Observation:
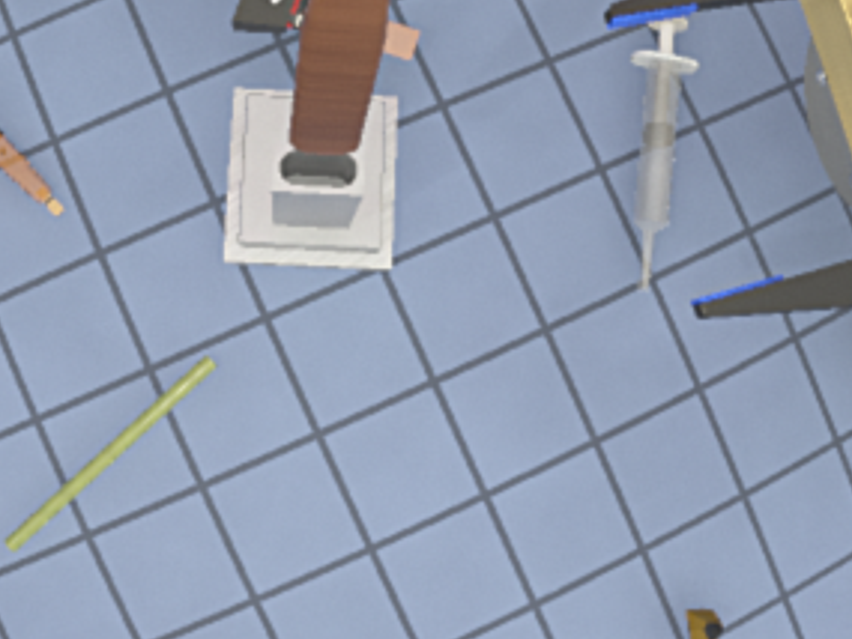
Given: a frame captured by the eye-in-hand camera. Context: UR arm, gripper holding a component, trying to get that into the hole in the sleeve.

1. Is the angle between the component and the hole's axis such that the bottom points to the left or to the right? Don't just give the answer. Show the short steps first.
Bottom at [322, 148]
50 mm back along its center line: [344, 31]
If it were straight, that would be at [333, 91]
The difference has a component of 10.9 px to the right
At about 5.27 px/mm, that's 10.9 / 5.27 = 2.1 mm
Its back end leans asin(2.1 / 50) = 2° that way, so its bottom points to the left
=> left
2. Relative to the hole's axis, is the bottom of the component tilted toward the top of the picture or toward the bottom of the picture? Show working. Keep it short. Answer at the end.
Bottom at [322, 148]
50 mm back along its center line: [344, 31]
If it were straight, that would be at [333, 91]
The difference has a component of 62.7 px toward the top of the picture
At about 5.02 px/mm, that's 62.7 / 5.02 = 12.5 mm
Its back end leans asin(12.5 / 50) = 14° that way, so its bottom points toward the bottom of the picture
=> down
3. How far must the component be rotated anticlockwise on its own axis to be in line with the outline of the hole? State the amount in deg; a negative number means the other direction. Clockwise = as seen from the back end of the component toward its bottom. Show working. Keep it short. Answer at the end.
Across its bottom, its midline runs from [301, 146] to [344, 149]
Matched to the hole, that would run from [301, 146] to [344, 149]
So it's rolled about 0°
=> 0
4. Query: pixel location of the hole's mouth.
[318, 168]
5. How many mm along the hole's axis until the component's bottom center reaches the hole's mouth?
Unclear from nearly end-on: probably 9 to 38 mm. A side view would settle it.
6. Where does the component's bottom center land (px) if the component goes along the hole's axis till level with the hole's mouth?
[318, 170]
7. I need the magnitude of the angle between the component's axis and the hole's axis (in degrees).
15 deg
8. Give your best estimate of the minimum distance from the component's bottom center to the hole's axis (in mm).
0.4 mm
